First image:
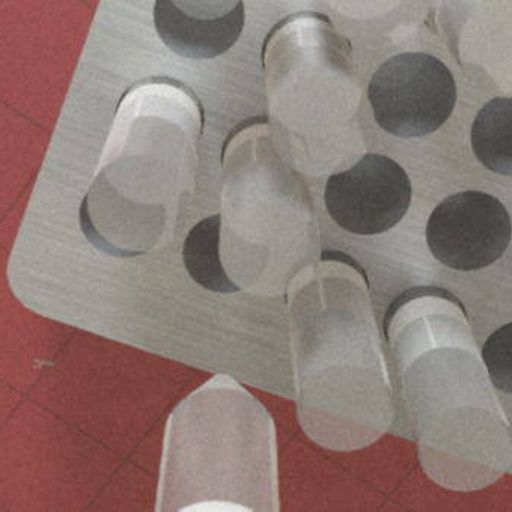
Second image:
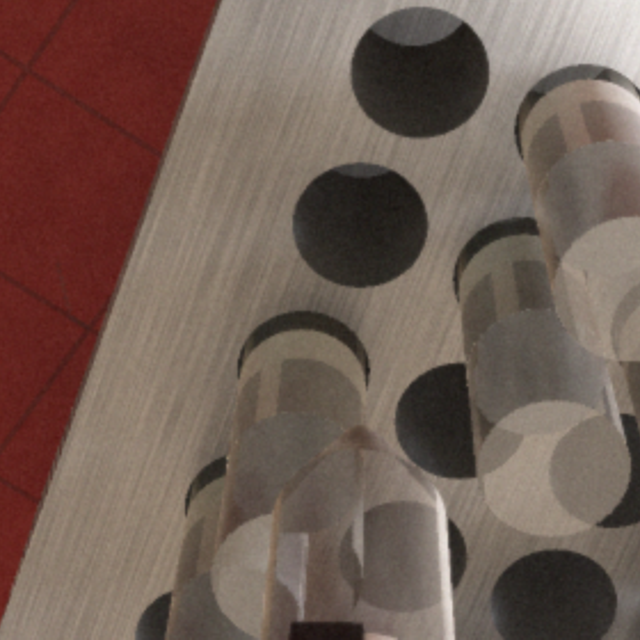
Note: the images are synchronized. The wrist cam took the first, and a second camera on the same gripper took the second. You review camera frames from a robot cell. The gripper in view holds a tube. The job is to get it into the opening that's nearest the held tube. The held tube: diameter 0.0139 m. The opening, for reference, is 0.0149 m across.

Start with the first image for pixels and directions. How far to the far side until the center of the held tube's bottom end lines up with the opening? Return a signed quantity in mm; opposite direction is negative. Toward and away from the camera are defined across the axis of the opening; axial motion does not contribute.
0.4

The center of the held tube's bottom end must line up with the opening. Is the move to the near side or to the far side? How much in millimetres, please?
Far side, 0.4 mm

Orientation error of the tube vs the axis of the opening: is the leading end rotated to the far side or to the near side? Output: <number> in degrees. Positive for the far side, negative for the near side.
0

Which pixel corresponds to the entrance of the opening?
[225, 253]

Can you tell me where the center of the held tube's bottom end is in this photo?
[222, 385]

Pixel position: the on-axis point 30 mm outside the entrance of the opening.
[222, 336]

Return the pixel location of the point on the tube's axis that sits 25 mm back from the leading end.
[217, 499]

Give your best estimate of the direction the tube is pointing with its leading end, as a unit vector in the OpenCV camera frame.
[-0.01, -0.28, 0.96]

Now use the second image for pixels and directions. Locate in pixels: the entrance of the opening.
[360, 225]

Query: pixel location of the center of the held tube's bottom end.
[360, 443]

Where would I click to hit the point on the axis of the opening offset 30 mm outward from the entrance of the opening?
[357, 358]

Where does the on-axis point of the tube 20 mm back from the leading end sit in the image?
[358, 584]

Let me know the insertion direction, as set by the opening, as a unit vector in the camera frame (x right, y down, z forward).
[-0.01, -0.28, 0.96]

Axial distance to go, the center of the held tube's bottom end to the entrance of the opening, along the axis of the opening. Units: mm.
44.7 mm

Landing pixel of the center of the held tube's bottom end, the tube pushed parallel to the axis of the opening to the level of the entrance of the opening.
[363, 227]

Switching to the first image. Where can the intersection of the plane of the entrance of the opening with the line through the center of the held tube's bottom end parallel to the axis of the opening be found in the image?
[226, 251]

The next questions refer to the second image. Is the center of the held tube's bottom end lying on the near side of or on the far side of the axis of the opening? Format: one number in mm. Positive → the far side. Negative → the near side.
0.2
